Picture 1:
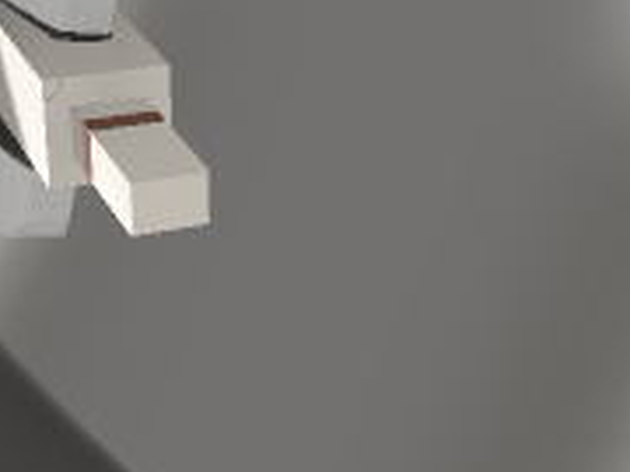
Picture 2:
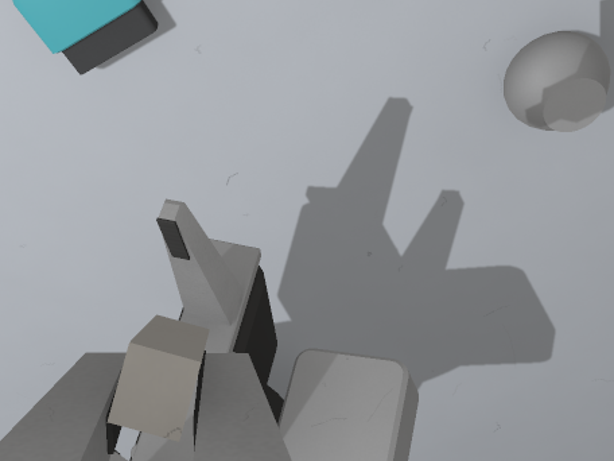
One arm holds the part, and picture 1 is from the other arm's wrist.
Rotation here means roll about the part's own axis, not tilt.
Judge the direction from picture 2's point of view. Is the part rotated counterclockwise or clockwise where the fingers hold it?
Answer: clockwise
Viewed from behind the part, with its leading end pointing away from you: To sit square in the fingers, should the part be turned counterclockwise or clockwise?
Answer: counterclockwise
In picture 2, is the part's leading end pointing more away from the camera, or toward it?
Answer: away
